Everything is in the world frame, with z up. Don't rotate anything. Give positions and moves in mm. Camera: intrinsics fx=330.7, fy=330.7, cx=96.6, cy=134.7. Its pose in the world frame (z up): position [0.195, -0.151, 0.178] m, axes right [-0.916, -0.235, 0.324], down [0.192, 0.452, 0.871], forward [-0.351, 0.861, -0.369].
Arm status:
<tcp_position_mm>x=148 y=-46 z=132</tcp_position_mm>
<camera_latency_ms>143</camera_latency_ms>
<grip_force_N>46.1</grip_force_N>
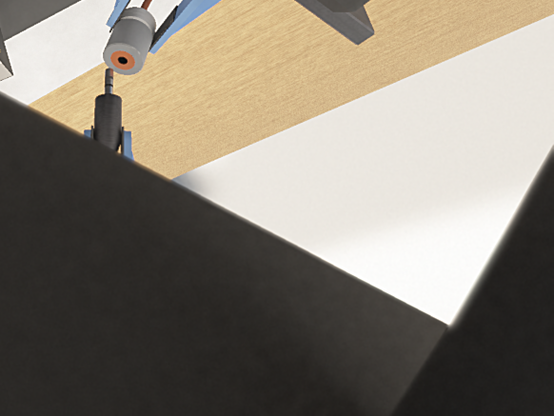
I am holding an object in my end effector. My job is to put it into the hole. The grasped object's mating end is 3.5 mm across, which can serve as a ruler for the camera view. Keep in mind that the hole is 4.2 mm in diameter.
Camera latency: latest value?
143 ms

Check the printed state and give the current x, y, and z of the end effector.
x=148 y=-46 z=132

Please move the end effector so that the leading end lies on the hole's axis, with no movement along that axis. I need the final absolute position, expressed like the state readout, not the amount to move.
x=145 y=-50 z=134
